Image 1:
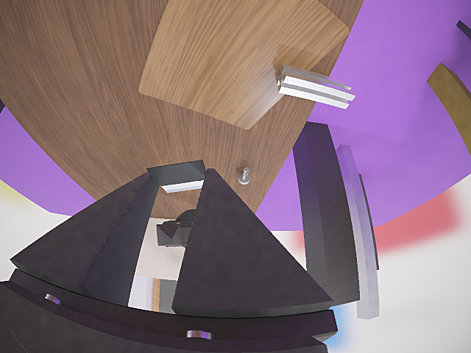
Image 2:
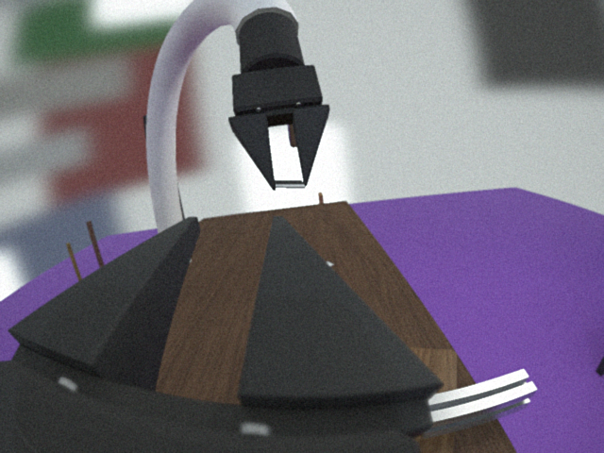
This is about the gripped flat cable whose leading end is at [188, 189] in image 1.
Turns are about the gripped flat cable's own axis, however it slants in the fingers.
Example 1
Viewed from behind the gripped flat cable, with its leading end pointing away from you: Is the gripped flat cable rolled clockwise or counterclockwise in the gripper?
counterclockwise
